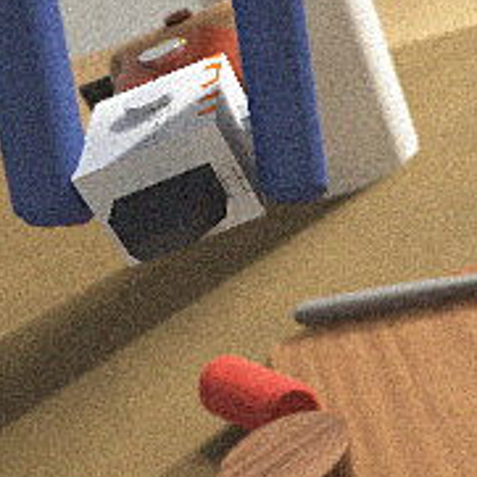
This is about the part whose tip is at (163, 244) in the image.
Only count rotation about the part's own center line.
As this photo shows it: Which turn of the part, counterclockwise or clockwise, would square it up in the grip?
clockwise
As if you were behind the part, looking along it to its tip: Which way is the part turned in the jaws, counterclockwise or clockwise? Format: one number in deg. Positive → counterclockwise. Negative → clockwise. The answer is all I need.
-17.2
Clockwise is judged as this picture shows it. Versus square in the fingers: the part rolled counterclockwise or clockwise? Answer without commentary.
counterclockwise
